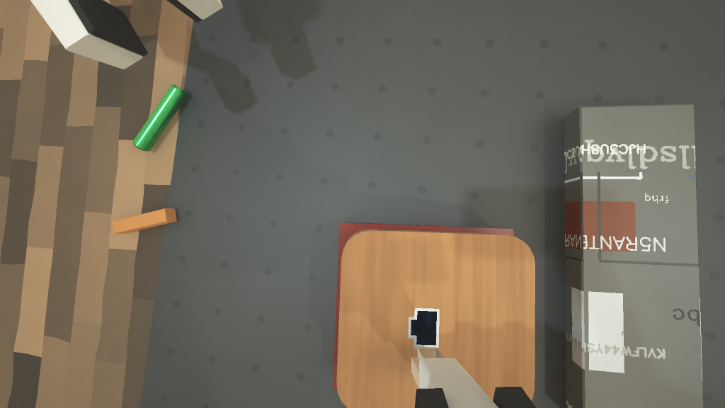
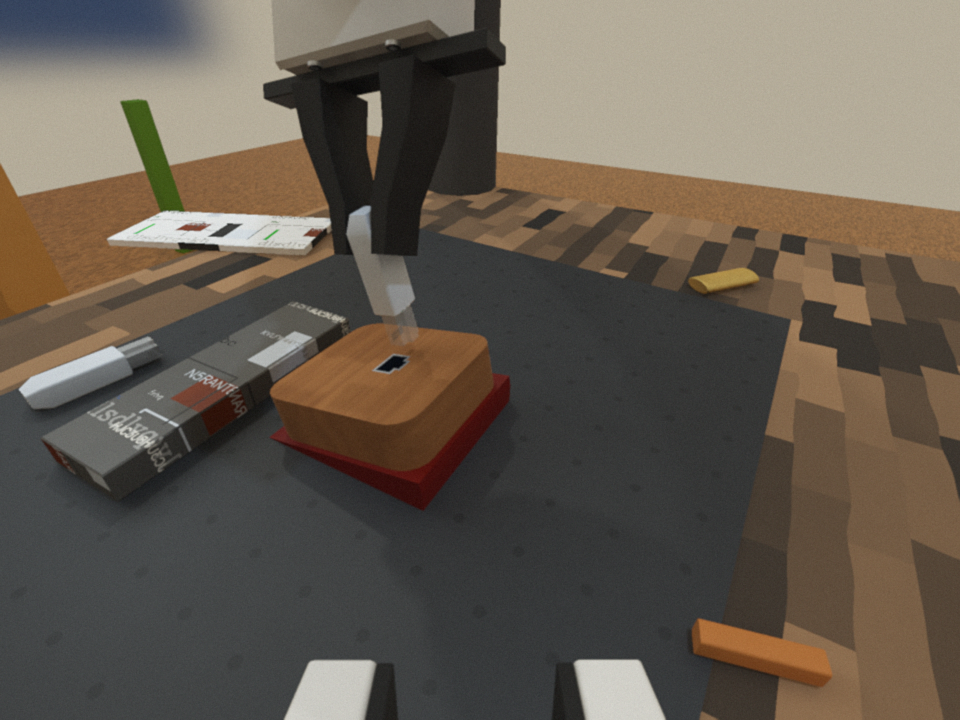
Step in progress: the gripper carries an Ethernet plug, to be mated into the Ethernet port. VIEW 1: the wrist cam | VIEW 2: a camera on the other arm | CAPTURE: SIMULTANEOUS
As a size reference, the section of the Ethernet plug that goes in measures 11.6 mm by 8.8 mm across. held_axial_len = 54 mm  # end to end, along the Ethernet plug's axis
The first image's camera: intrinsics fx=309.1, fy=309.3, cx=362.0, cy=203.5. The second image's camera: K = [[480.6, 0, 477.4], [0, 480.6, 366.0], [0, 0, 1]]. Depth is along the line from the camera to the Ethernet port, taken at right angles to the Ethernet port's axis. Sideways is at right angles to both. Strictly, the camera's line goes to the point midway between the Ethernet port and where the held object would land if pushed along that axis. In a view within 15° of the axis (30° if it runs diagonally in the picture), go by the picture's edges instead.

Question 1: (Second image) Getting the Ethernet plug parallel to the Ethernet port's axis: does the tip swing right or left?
left
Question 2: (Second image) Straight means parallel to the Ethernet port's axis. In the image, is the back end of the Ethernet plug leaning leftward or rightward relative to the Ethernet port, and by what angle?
Leftward, 3.1°
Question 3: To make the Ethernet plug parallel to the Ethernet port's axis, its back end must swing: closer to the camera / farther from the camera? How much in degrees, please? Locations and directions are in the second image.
3.8 degrees farther
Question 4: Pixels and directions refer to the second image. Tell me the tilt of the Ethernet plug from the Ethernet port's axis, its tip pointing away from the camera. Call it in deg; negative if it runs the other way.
3.8
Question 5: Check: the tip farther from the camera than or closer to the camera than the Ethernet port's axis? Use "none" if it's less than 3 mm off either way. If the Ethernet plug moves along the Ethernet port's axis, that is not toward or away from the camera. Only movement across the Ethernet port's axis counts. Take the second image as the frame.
farther
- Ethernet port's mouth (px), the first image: (426, 327)
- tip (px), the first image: (426, 364)
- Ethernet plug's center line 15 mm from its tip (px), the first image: (438, 383)
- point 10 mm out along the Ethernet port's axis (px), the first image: (433, 338)
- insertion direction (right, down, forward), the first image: [-0.02, 0.05, 1.00]
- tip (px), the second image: (405, 338)
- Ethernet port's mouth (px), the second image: (391, 363)
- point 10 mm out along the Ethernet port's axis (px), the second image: (385, 342)
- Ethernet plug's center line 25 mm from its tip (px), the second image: (388, 284)
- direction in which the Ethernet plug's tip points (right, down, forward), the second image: [0.18, 0.81, 0.56]
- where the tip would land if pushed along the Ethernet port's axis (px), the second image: (408, 351)
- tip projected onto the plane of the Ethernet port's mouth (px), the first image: (422, 356)
